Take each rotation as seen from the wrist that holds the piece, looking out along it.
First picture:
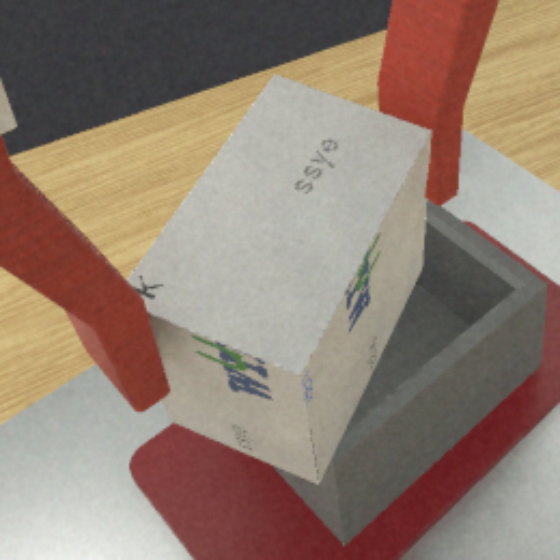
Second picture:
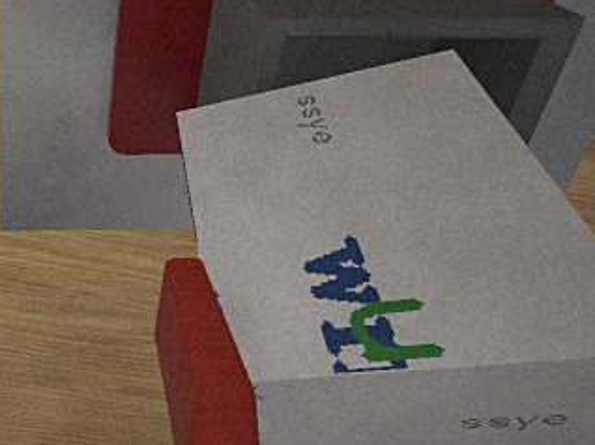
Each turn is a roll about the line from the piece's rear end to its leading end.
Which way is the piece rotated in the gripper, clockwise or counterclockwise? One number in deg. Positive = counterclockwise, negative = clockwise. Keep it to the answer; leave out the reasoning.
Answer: +25

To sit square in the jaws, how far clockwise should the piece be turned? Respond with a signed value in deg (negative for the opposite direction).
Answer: +25
